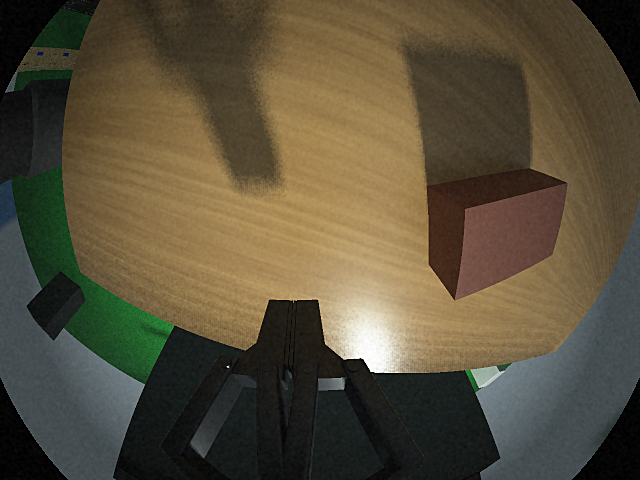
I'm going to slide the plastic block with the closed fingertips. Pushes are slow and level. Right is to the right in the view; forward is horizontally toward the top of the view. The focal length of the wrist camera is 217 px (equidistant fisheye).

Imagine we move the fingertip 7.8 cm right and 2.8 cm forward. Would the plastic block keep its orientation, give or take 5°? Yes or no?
Yes

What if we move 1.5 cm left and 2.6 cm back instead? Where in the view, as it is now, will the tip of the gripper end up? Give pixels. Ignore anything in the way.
[271, 341]

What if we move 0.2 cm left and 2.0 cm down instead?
[292, 282]
